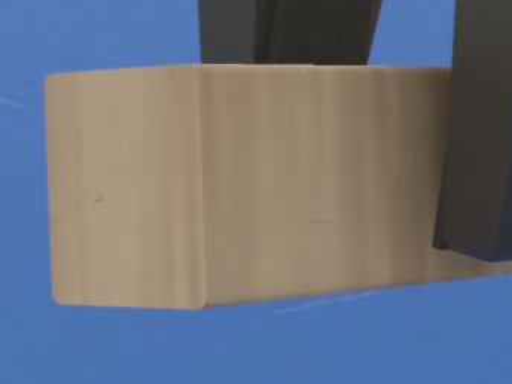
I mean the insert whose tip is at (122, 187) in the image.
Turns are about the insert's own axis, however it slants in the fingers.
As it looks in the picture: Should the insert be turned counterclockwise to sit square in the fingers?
No
